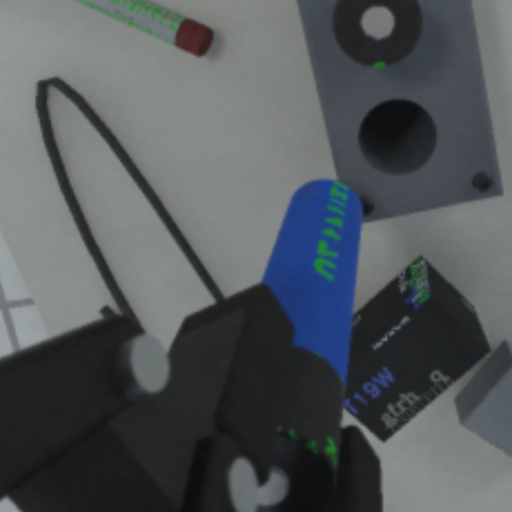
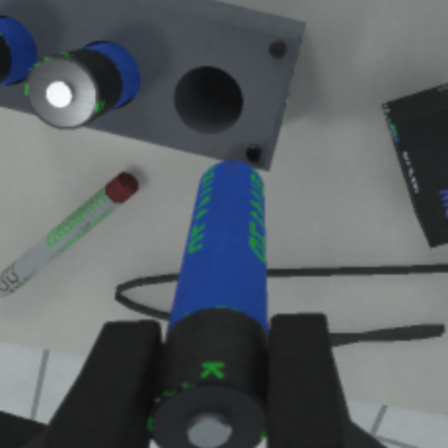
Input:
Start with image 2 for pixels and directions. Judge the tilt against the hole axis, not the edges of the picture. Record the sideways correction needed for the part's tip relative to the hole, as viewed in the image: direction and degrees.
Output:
Right, 7°
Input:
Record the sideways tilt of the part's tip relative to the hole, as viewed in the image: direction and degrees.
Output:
Left, 7°
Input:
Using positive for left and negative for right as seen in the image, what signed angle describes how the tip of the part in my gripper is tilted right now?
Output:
7°
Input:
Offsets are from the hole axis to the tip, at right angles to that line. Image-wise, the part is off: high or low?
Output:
Low
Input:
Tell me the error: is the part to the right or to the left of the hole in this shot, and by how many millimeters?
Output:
To the right, 7.4 millimeters
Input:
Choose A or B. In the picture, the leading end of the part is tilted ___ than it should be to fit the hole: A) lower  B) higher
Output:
B
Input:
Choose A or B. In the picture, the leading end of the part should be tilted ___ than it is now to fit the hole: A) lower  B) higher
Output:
A
